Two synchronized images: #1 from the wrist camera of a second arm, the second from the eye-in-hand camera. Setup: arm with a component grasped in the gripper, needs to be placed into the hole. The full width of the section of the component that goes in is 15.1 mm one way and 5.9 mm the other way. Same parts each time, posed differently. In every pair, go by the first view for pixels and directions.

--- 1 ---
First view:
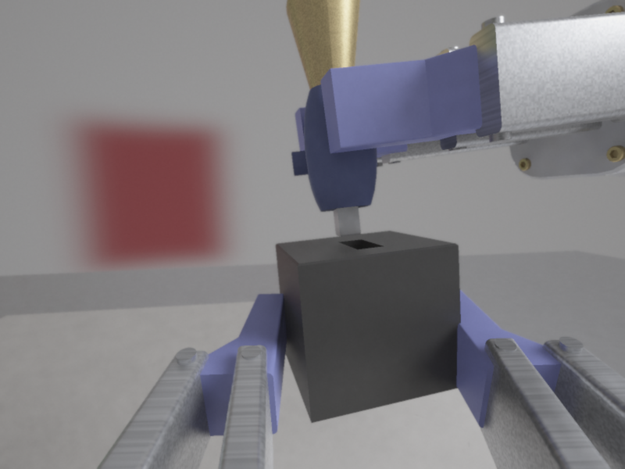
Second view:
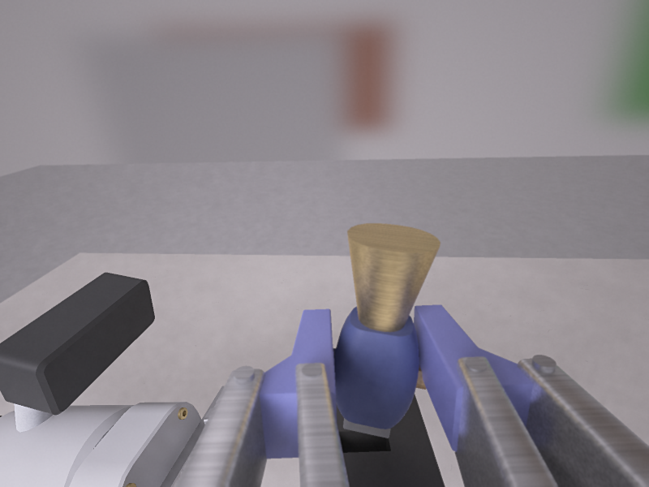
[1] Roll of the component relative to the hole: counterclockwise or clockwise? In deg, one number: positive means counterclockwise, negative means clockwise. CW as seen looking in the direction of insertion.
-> -12
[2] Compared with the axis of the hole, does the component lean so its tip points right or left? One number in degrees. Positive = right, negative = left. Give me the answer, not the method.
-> +2
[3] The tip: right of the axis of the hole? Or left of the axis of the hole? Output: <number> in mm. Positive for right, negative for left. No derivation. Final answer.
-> -3.4
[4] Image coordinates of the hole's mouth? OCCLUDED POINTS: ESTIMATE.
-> (359,244)

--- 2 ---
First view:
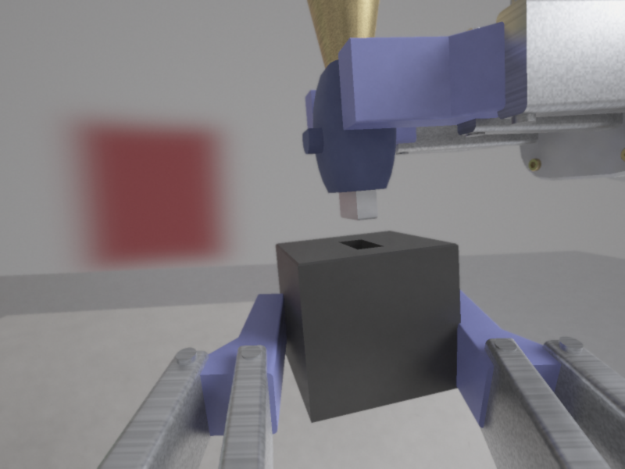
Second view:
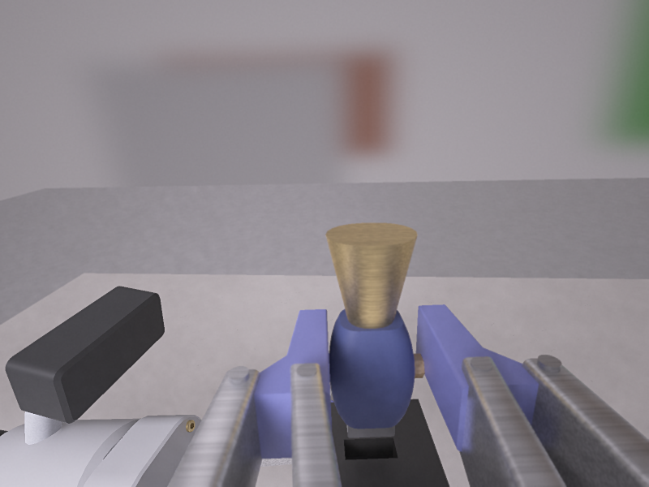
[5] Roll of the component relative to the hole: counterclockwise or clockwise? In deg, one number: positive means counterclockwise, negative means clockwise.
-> 0
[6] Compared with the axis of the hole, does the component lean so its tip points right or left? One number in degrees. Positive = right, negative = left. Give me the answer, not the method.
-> 0
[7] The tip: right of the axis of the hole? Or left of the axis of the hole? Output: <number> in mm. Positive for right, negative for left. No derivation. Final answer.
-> 0.0
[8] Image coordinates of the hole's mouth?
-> (359,244)

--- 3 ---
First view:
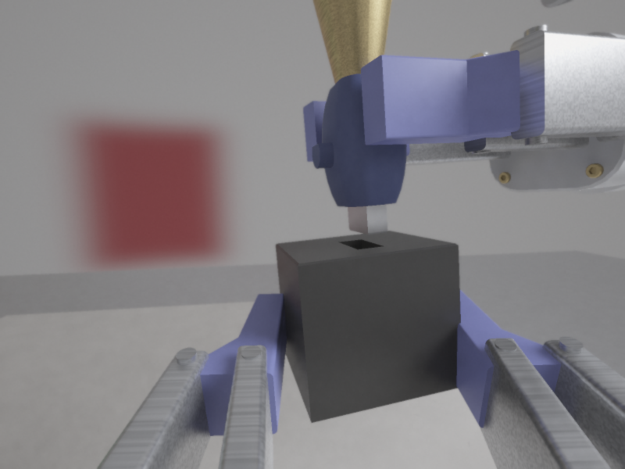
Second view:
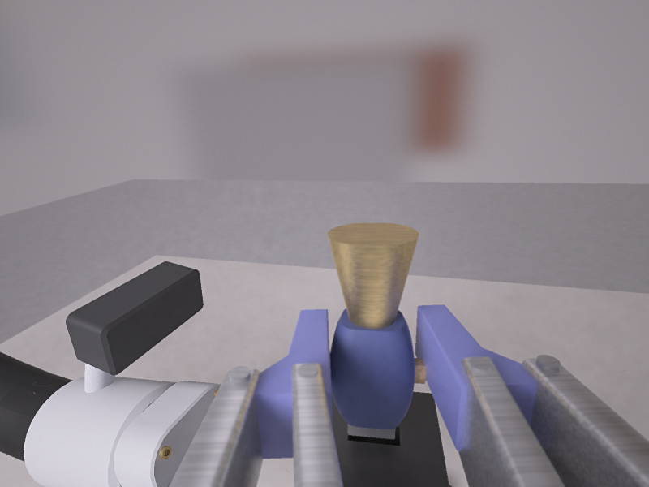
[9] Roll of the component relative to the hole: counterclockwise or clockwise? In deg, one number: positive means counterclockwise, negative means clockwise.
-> +1
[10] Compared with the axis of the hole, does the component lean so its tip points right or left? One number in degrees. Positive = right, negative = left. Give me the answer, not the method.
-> 0
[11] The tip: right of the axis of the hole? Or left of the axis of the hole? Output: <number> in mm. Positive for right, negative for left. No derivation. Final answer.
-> +2.5
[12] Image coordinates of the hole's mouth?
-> (359,244)

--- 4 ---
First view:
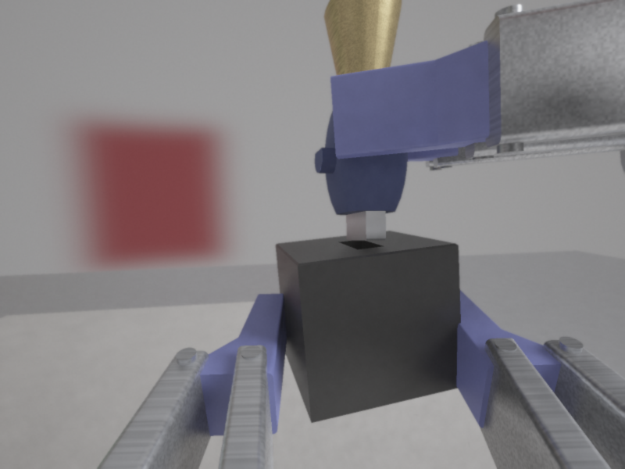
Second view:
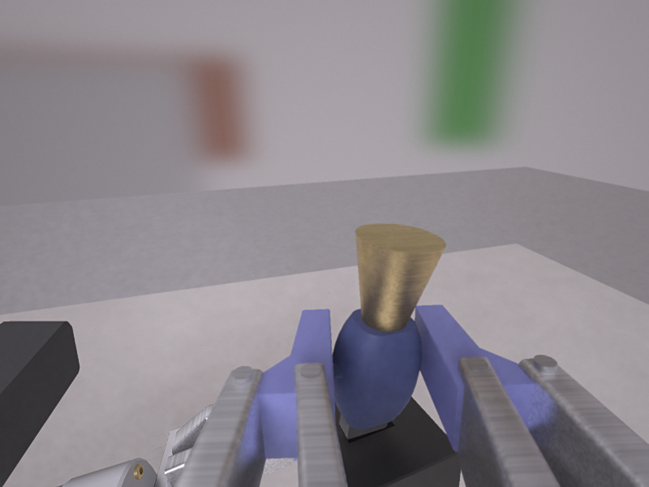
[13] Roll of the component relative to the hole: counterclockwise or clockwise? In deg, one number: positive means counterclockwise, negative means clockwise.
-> +2
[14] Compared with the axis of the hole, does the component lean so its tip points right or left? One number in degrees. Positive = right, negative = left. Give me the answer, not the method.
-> -3
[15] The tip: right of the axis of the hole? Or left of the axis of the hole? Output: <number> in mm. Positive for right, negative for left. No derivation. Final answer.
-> +1.6
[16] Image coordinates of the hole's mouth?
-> (359,244)
